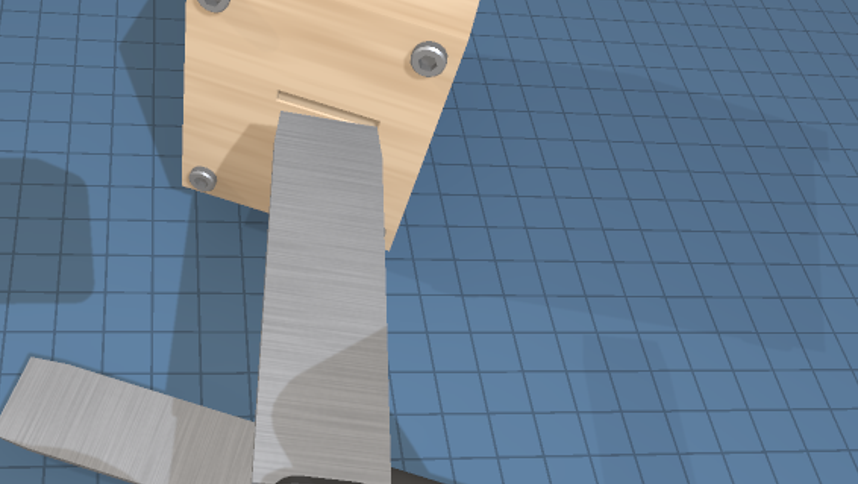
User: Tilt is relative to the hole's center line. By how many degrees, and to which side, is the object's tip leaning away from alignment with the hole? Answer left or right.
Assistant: 14 degrees, left
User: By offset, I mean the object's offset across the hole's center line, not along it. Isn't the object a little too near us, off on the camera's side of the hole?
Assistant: Yes
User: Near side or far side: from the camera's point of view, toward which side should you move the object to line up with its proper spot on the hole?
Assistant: Far side
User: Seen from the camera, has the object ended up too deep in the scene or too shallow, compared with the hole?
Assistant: Too shallow
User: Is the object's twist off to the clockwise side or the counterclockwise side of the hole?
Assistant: clockwise
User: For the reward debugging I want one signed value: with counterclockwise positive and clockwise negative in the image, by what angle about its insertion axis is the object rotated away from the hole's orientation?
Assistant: -3°
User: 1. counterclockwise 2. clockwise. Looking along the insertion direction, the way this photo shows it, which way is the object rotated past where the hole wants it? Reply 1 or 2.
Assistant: 2
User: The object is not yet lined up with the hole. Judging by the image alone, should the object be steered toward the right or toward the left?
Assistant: Toward the left
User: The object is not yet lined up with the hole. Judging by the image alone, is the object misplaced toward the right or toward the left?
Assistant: Toward the right
